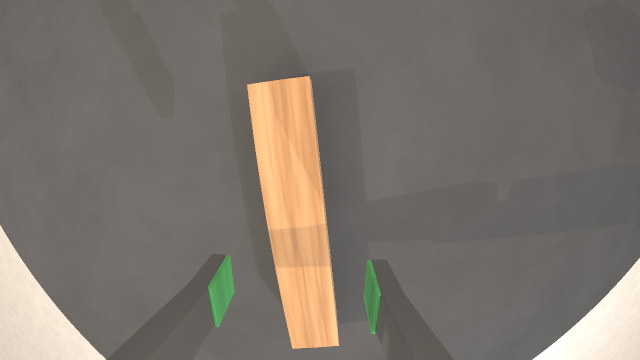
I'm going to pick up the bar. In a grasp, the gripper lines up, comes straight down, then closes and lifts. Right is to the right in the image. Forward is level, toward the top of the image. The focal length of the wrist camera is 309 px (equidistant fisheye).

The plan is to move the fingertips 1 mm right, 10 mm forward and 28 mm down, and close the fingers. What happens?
It's held firmly, and lifts cleanly.
